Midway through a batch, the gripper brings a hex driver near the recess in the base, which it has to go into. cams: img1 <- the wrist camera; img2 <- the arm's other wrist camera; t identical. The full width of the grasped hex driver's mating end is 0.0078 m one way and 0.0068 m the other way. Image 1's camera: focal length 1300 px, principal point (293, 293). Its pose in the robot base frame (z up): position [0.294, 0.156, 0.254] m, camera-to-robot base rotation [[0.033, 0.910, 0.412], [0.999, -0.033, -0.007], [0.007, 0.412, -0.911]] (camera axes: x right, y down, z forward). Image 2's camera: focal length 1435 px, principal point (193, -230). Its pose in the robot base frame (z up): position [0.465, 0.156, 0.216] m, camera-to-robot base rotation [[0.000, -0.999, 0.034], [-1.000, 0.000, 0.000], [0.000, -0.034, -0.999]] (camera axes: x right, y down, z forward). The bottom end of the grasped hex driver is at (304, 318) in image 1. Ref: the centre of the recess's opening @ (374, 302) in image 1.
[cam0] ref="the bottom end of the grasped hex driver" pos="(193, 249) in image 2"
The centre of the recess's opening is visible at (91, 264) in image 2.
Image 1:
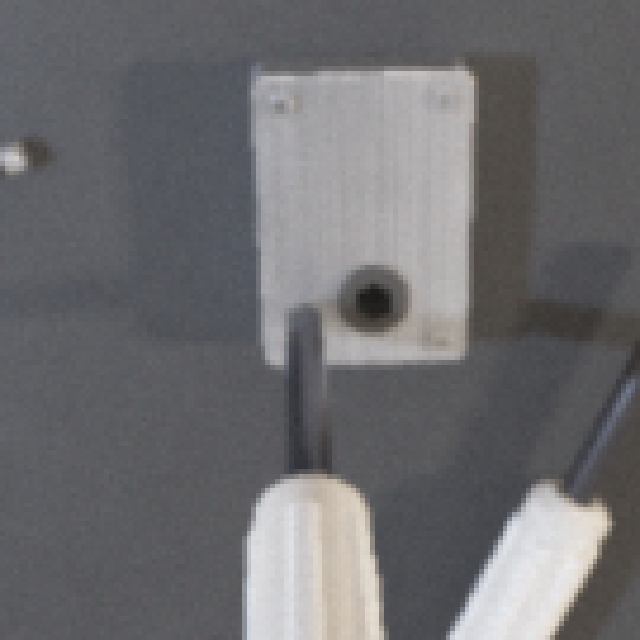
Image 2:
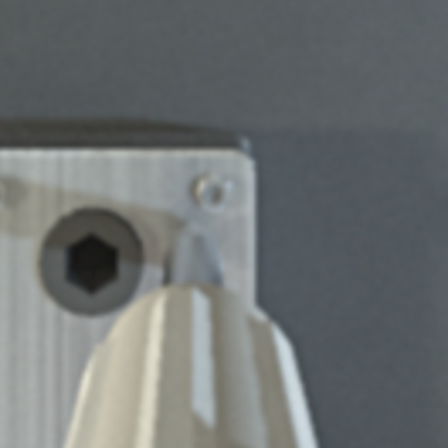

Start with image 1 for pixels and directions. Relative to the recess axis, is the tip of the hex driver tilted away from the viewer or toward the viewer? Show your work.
Tip at (304, 318)
50 mm back along its center line: (309, 470)
If it were straight, that would be at (308, 446)
The difference has a component of 24.8 px away from the viewer
At about 5.11 px/mm, that's 24.8 / 5.11 = 4.9 mm
Its rear end leans asin(4.9 / 50) = 6° that way, so its tip points toward the viewer
=> Toward
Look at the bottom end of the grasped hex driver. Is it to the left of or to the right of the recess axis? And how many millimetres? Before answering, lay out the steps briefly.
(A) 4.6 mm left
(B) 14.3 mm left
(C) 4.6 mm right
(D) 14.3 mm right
Tip at (304, 318), recess at (374, 302)
Gap along the axis ≈ 1.3 mm
Pushed straight in, it lands at (304, 315)
Its miss has a component of 70.6 px to the left
Scale that way ≈ 4.93 px/mm
Offset = 70.6 / 4.93 = 14.3 mm
=> B
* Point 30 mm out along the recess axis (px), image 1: (384, 371)
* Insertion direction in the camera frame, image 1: [-0.01, -0.41, 0.91]
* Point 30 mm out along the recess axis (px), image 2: (72, 342)
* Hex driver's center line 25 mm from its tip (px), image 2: (193, 290)
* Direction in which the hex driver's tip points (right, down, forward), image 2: [0.00, 0.13, 0.99]
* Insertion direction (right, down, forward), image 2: [0.00, 0.03, 1.00]
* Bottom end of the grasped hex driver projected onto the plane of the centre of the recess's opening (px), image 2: (193, 246)
